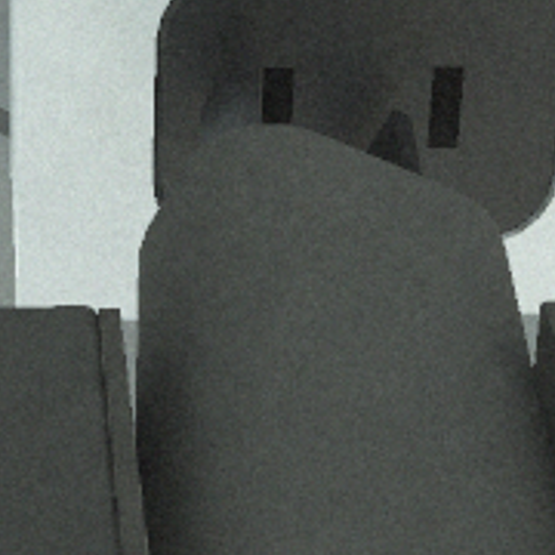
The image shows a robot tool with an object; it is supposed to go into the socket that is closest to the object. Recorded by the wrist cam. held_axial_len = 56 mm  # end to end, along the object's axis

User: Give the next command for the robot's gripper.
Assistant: Swing the object's back end 6 deg right, pivoting on its tip. Twist it 24 deg counterclockwise, as seen from its back end. Shift the object 4 mm right and 2 mm away from the camera. Then guide it straight in.
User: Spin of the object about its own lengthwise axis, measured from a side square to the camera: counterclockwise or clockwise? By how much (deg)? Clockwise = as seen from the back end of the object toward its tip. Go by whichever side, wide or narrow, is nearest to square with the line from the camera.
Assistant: clockwise, 32 deg
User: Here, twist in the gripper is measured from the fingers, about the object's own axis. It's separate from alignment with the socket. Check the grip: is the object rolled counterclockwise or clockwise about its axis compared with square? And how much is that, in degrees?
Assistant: clockwise, 24 deg
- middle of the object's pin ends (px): x=305, y=109
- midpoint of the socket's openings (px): x=361, y=108
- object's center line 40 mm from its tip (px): x=344, y=497
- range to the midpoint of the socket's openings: 16.8 cm
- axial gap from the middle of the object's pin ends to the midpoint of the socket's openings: 1 mm
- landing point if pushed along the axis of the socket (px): x=302, y=100
